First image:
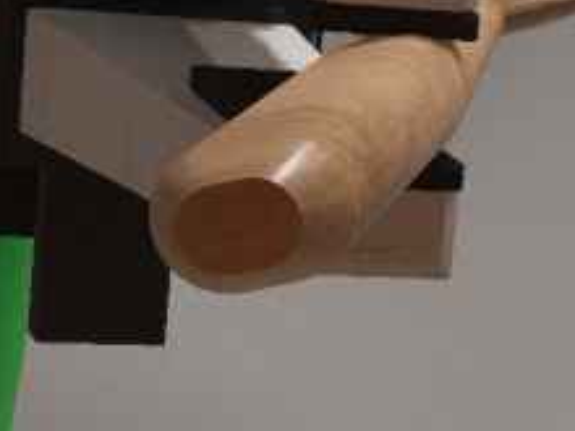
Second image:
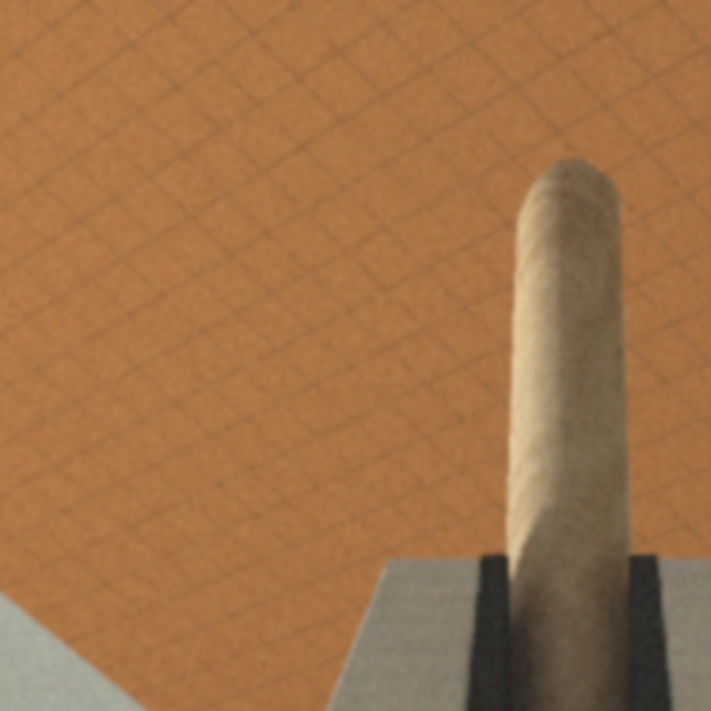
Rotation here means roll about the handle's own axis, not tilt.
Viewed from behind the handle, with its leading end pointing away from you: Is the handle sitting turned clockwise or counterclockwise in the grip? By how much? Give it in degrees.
clockwise, 19°
